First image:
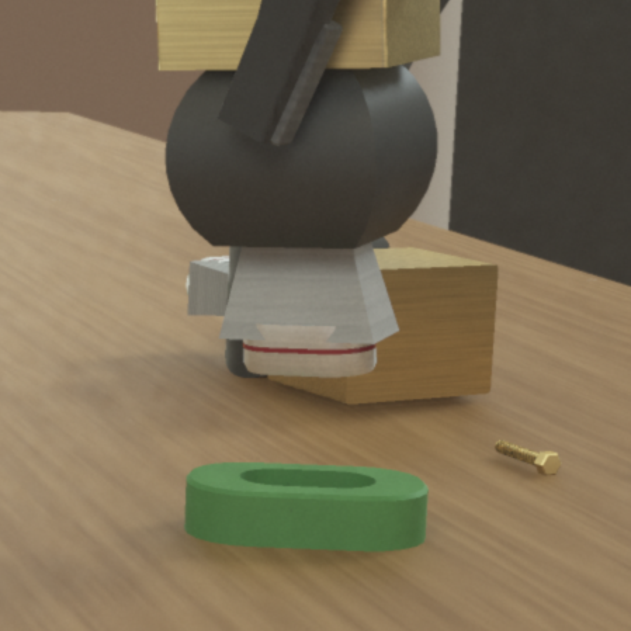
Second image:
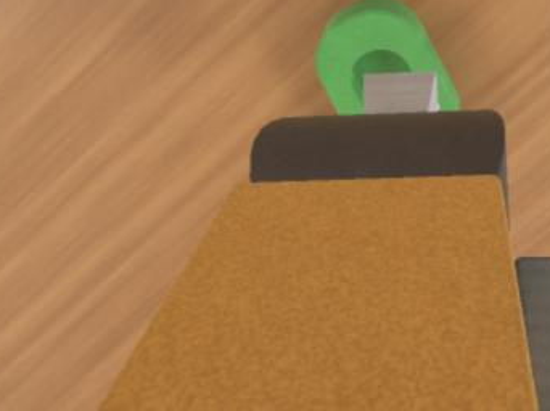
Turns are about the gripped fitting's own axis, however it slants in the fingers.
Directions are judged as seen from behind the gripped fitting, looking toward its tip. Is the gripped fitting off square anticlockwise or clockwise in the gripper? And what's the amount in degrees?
anticlockwise, 3.6°
